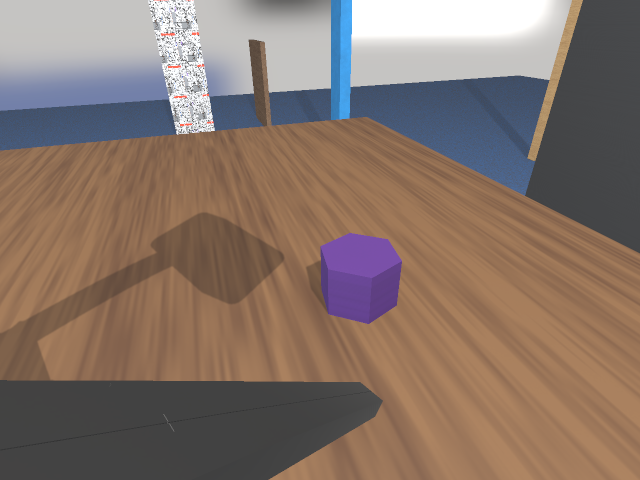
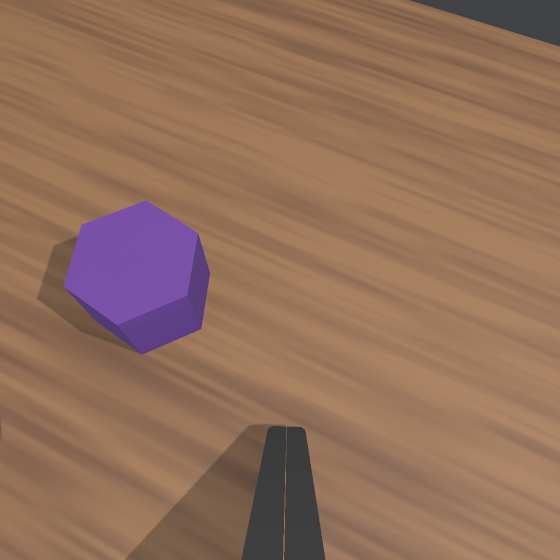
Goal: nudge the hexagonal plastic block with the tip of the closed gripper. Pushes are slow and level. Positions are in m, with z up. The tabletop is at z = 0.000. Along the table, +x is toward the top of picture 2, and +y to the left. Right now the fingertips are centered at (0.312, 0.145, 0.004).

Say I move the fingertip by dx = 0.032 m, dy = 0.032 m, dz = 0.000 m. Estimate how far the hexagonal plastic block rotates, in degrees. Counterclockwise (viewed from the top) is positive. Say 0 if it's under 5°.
0
